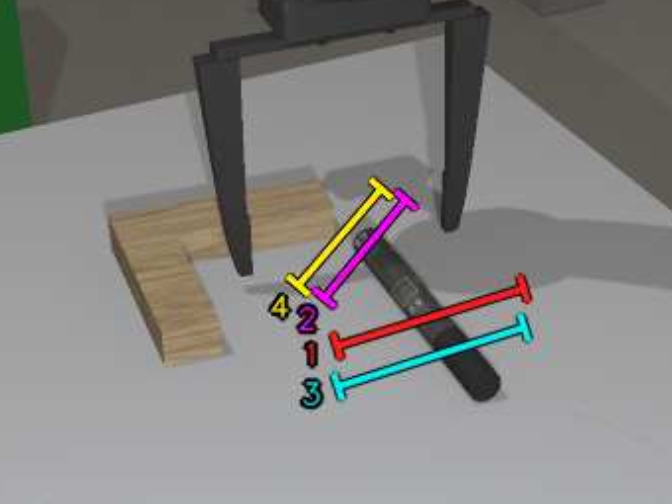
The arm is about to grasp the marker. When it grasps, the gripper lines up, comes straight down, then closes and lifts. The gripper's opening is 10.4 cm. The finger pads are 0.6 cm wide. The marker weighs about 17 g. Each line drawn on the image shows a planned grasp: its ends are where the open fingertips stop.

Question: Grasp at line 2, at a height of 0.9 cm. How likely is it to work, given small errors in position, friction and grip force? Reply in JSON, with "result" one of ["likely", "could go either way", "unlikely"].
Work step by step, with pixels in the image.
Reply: Open fingertips: (324, 297) and (405, 199)
Way in: clear.
The fingers overlap it by 0.7 cm from their tips.
They meet a corner or a slope.
That's too steep for friction to hold.
Answer: {"result": "unlikely"}
